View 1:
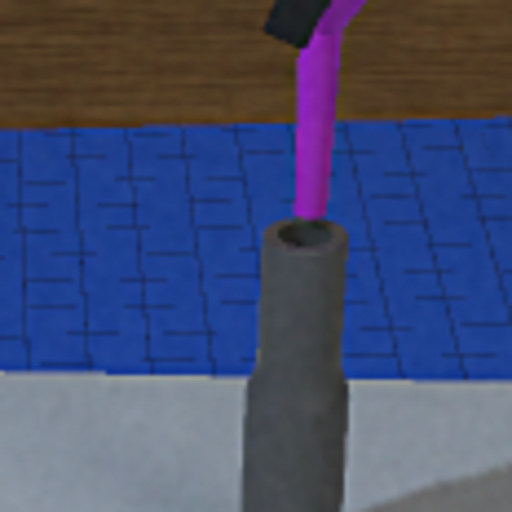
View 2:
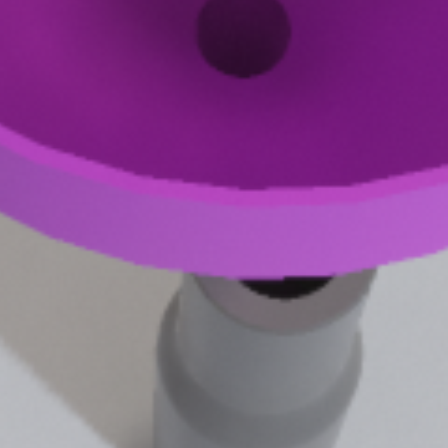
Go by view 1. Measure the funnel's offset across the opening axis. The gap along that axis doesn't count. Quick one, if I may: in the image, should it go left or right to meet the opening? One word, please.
left

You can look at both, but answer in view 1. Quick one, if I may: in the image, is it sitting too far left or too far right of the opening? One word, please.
right

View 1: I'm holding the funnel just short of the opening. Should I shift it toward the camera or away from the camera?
I should shift it toward the camera.

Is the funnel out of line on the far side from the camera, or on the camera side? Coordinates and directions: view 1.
On the far side from the camera, 4.7 mm.

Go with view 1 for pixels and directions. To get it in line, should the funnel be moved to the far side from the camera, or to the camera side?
To the camera side, 4.7 mm.
